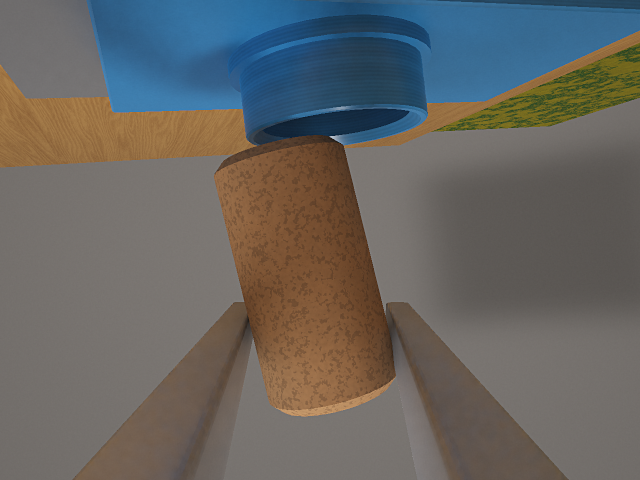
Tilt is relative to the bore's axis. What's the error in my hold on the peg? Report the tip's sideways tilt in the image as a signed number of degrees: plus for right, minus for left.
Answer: -7°
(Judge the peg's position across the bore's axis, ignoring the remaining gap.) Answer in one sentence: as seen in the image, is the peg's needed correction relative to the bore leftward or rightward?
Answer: Its needed correction is rightward.
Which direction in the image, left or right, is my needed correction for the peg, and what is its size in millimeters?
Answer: Right, 12.4 mm
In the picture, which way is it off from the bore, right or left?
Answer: left
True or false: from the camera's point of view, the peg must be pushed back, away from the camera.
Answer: True
